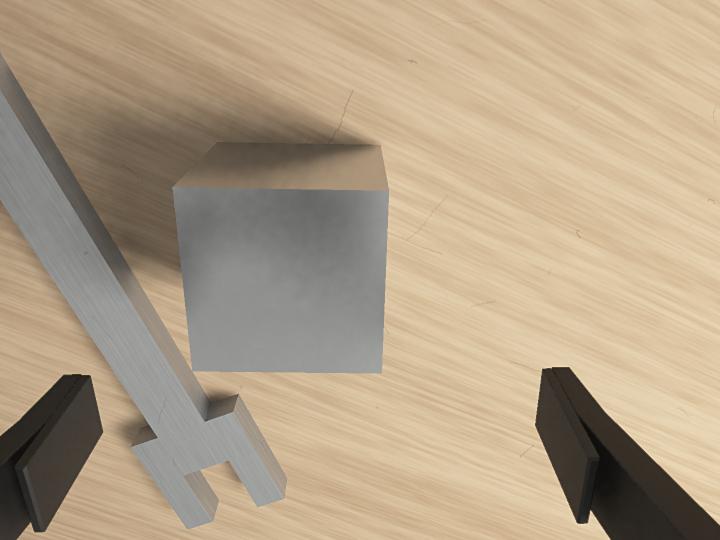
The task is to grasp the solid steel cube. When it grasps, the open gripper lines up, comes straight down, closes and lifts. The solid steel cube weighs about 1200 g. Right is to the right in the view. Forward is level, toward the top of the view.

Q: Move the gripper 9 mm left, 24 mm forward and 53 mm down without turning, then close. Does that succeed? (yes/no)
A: yes

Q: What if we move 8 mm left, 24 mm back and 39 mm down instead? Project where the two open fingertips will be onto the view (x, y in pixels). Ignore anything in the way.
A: (135, 392) and (470, 387)

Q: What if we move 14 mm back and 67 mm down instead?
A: (178, 321) and (480, 316)

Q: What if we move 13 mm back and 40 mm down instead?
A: (156, 360) and (496, 355)
